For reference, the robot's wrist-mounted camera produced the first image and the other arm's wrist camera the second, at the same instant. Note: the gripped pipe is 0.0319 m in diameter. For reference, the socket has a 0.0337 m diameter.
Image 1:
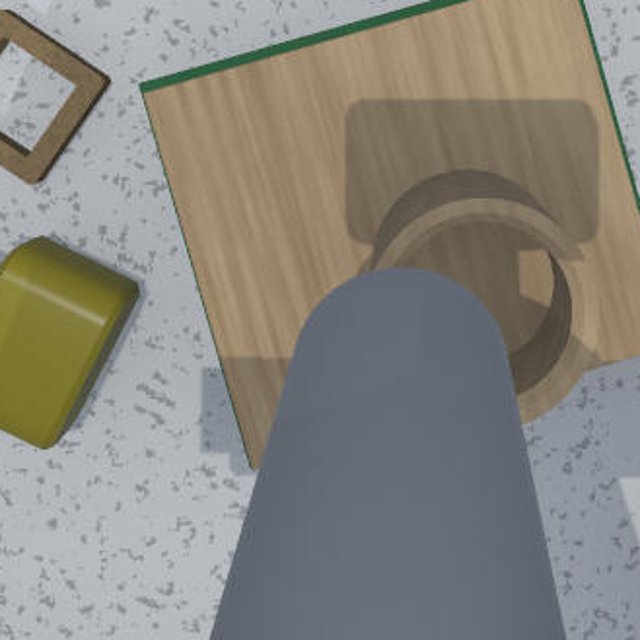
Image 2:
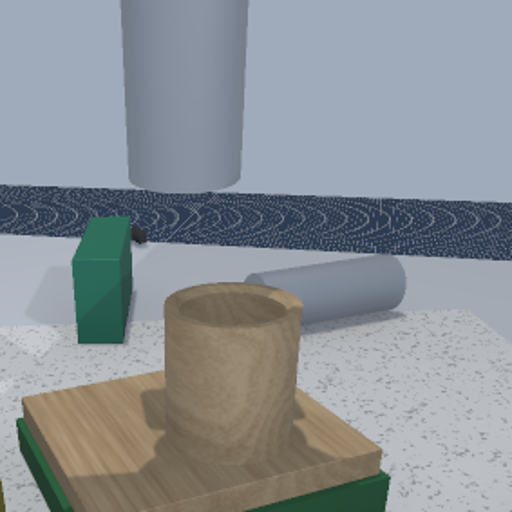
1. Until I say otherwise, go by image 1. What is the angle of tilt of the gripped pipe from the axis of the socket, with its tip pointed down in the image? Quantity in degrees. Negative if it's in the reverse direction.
-6

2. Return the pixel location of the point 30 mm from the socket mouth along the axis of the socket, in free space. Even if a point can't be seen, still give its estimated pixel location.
(497, 363)

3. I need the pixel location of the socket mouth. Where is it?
(482, 315)

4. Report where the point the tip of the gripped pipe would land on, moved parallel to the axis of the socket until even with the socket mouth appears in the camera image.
(400, 309)

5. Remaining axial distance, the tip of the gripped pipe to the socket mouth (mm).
38.2 mm

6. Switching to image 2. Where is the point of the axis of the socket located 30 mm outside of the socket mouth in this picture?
(236, 204)

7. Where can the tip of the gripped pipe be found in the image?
(184, 176)

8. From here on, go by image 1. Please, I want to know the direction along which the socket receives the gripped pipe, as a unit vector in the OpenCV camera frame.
[-0.04, -0.01, 1.00]

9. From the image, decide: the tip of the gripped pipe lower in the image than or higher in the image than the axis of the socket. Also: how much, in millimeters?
Higher, 1.2 mm

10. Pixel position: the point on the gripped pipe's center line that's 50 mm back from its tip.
(392, 572)

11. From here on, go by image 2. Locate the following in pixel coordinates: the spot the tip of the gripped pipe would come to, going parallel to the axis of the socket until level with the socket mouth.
(184, 304)

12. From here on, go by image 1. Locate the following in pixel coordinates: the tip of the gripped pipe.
(400, 372)

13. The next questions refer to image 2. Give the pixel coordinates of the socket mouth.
(232, 303)

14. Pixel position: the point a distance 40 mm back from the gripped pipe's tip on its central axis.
(184, 14)

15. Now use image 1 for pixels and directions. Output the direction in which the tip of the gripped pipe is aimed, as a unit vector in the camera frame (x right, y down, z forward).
[-0.02, -0.12, 0.99]
